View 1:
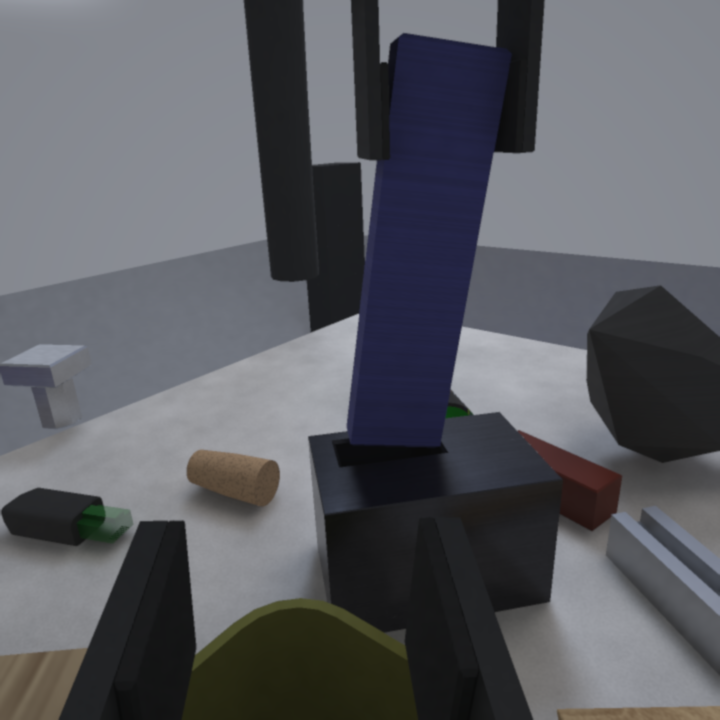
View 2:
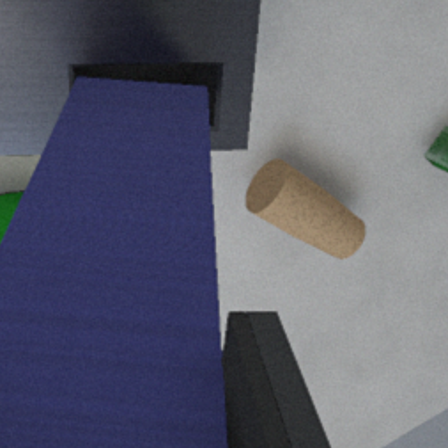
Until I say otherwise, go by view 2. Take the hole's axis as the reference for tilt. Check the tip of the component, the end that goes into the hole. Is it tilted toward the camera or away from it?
Away from it

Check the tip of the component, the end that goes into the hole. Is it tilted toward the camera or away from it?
Away from it

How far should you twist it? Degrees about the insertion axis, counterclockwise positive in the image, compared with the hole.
+2.1

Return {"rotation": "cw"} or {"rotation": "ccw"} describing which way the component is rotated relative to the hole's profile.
{"rotation": "cw"}

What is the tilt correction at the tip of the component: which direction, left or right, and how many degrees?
Left, 8.4°

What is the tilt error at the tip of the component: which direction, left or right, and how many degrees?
Right, 8.4°

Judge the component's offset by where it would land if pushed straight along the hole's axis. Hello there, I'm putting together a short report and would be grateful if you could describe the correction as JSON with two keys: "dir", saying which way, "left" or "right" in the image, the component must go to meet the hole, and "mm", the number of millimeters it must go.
{"dir": "right", "mm": 1.3}

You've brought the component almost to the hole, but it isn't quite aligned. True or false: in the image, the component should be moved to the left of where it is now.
False

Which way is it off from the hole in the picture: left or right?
Left
